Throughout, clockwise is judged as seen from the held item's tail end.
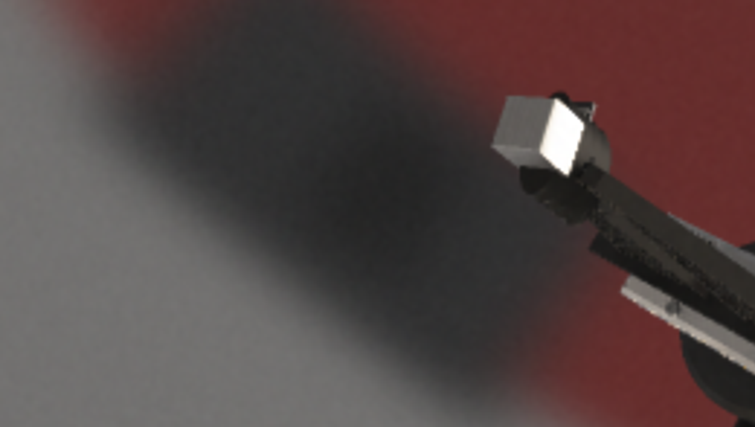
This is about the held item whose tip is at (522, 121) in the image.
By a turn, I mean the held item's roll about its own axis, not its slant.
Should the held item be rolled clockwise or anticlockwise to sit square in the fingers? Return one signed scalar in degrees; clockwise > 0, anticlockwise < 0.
-17
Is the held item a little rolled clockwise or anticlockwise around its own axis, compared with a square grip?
Clockwise
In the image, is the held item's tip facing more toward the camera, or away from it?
Toward
